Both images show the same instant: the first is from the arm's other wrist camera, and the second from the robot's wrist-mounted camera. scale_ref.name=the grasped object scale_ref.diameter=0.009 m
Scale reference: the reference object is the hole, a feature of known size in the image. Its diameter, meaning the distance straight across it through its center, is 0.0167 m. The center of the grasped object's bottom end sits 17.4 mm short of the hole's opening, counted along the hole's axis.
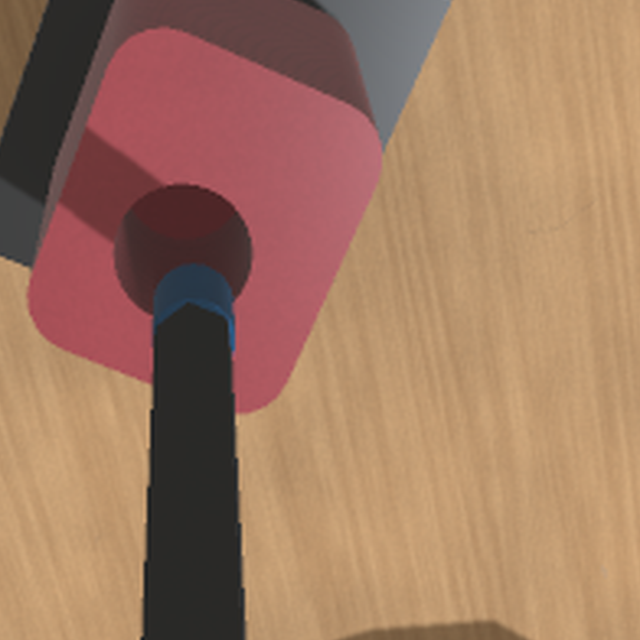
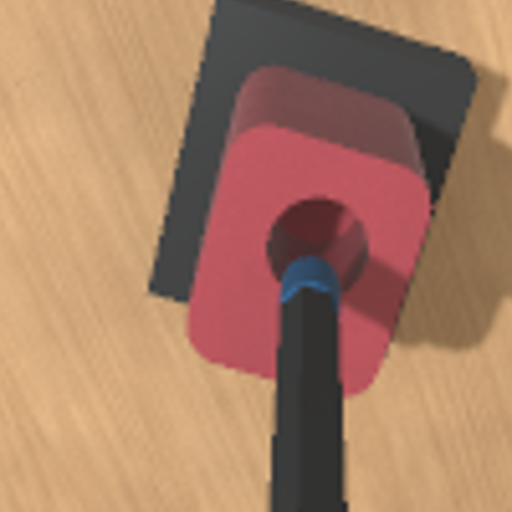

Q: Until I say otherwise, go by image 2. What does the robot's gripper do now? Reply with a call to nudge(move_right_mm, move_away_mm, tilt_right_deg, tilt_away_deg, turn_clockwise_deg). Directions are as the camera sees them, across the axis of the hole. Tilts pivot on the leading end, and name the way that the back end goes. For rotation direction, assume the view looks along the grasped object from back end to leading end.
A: nudge(1.3, -0.2, 0, 0, 0)
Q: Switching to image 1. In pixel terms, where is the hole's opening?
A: (182, 255)
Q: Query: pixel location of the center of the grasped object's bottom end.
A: (193, 301)
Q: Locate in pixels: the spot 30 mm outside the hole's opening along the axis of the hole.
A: (181, 339)
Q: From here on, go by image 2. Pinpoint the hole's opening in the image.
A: (317, 250)
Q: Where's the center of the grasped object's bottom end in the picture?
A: (309, 284)
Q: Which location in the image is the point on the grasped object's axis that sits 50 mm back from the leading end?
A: (309, 407)
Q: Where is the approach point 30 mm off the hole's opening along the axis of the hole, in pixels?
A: (318, 309)
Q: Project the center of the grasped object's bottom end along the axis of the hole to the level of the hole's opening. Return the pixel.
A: (309, 252)
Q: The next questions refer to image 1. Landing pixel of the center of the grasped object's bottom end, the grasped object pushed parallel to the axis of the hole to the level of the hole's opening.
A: (193, 254)
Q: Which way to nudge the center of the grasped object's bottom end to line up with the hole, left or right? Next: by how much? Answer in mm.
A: Left, 1 mm
